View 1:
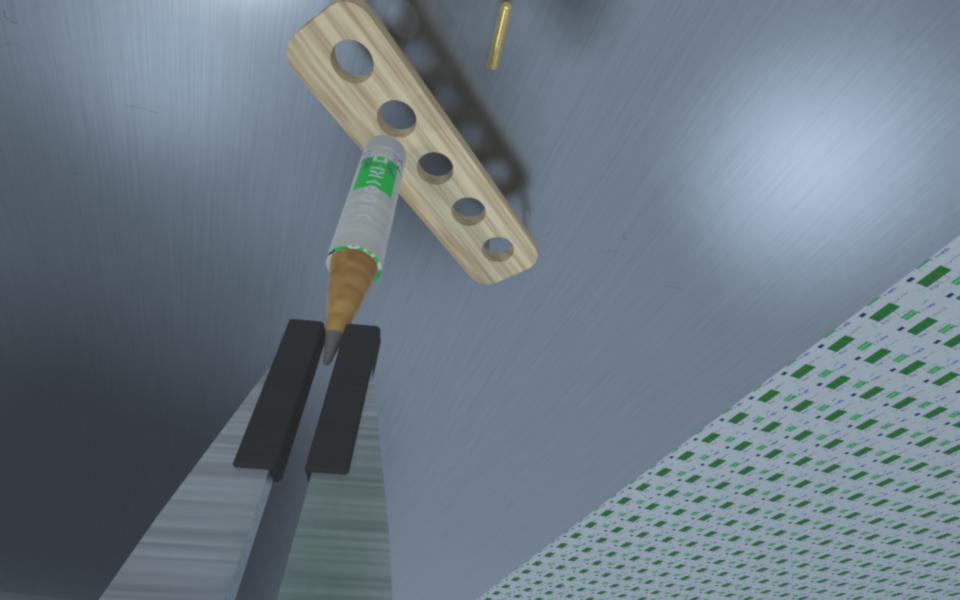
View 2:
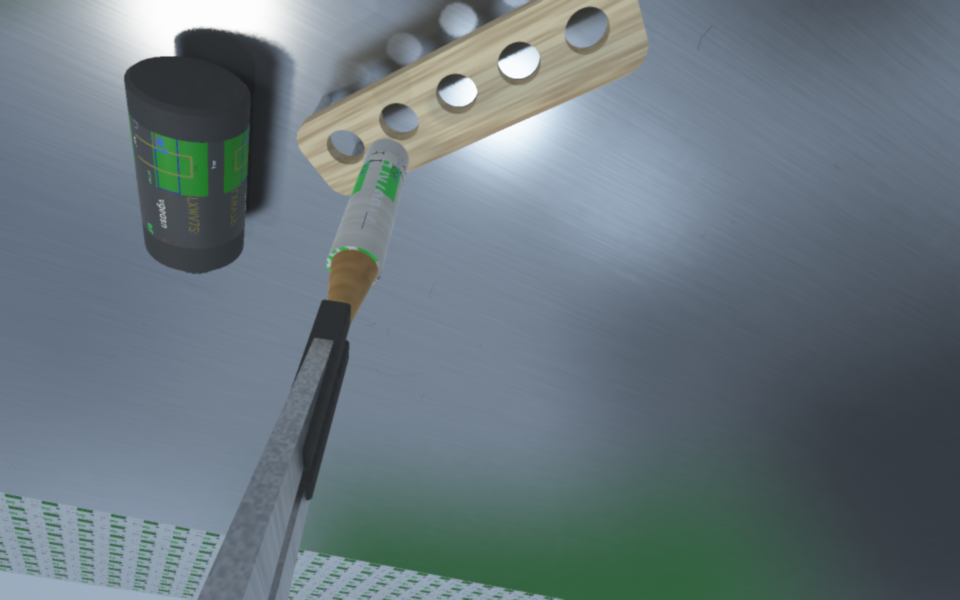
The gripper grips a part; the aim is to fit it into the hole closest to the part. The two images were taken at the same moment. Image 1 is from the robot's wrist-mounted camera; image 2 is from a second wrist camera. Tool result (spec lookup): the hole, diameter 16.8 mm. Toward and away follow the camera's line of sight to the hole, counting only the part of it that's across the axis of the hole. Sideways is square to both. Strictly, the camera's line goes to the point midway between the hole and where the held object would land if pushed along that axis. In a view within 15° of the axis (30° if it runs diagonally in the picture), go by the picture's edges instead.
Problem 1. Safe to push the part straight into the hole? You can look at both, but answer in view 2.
Yes. It's lined up and straight, so push it straight in.
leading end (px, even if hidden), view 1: (385, 153)
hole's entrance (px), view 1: (396, 119)
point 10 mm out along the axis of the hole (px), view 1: (393, 130)
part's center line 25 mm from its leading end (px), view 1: (375, 189)
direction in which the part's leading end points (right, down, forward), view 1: [0.00, -0.70, 0.72]
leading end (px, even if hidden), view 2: (388, 156)
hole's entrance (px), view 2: (399, 122)
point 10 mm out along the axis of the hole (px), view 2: (395, 133)
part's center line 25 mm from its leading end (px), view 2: (377, 192)
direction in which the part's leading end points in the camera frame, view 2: [0.02, -0.69, 0.73]
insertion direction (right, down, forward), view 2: [0.02, -0.70, 0.72]
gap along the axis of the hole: 28.5 mm
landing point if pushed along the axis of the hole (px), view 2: (398, 122)
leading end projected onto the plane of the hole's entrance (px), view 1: (396, 119)
